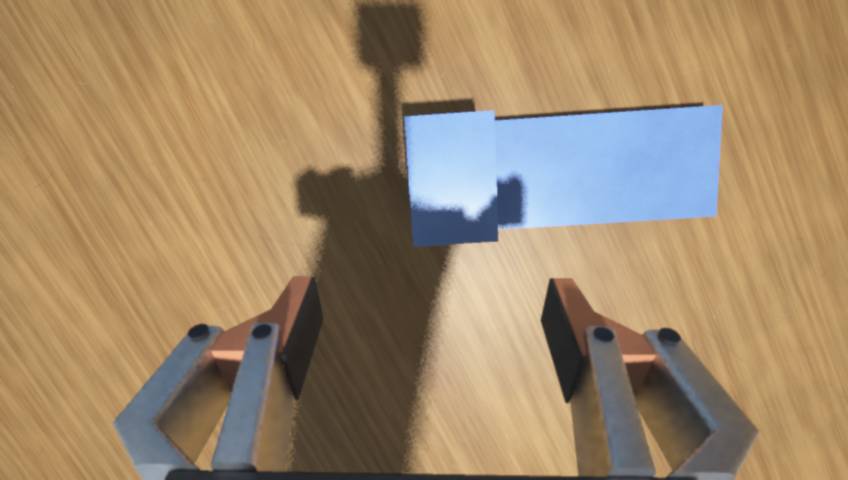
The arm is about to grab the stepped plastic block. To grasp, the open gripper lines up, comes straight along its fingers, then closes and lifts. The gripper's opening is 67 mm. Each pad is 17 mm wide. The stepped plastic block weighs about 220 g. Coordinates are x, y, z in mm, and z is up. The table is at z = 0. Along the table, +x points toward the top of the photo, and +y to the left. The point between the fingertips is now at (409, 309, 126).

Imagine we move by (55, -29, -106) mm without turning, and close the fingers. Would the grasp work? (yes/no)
no

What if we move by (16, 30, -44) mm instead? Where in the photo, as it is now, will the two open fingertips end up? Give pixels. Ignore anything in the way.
(273, 226) and (439, 227)

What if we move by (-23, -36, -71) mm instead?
(437, 299) and (577, 300)

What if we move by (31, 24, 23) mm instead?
(183, 200) and (472, 201)

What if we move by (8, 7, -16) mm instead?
(309, 261) and (509, 262)

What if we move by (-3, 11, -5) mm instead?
(291, 302) and (505, 303)

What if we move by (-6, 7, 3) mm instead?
(294, 321) and (522, 323)

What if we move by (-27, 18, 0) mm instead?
(266, 380) and (481, 383)
